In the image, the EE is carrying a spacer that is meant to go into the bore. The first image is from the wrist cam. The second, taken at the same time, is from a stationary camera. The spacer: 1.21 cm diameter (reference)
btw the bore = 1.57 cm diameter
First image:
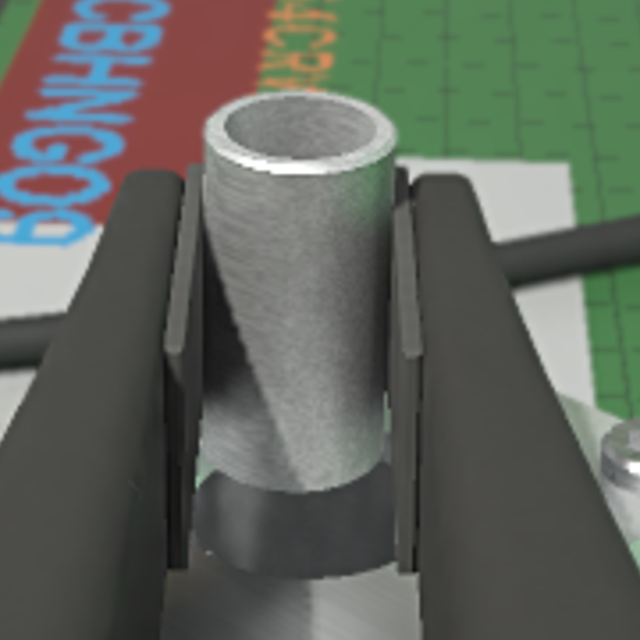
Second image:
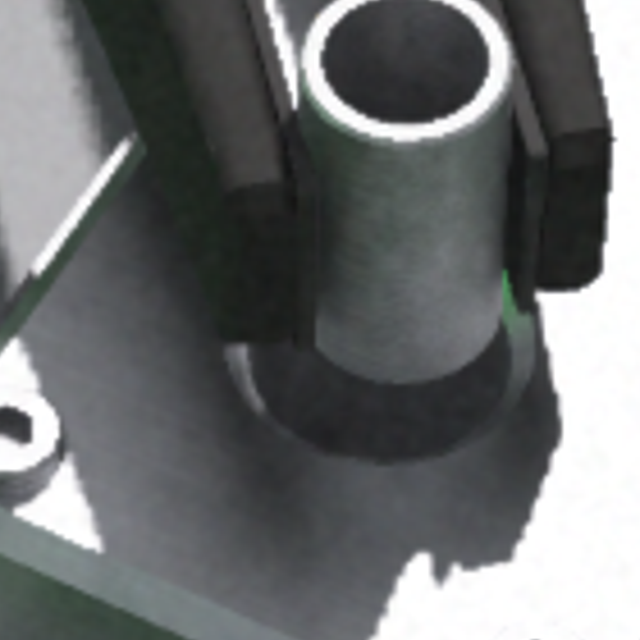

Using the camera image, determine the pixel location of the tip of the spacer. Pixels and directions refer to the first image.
(292, 439)
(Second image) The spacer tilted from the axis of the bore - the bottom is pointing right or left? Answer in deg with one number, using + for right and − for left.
1
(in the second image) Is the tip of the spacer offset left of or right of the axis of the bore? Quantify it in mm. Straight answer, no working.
1.1 mm right
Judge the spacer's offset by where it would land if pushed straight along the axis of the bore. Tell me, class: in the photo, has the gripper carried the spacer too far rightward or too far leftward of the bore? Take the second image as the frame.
It has carried it too far rightward.
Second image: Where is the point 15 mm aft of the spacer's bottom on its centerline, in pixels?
(403, 141)
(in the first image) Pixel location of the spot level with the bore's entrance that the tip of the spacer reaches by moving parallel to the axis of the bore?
(292, 490)
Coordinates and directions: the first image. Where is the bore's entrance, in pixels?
(307, 493)
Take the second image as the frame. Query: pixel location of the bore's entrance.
(380, 340)
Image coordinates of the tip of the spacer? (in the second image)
(400, 300)
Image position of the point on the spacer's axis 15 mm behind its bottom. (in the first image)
(297, 233)
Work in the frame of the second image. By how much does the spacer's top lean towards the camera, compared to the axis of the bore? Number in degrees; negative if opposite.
1
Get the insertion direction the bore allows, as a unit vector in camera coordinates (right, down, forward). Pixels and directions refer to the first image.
[0.00, 0.94, 0.34]
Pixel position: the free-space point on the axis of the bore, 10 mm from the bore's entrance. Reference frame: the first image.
(308, 360)
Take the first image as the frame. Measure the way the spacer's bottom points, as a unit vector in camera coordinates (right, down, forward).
[-0.02, 0.94, 0.33]
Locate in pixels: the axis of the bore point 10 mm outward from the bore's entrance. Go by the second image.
(384, 235)
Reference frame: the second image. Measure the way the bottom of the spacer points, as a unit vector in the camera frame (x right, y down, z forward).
[-0.01, 0.60, 0.80]
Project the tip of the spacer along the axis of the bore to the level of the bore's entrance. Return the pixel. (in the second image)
(398, 340)
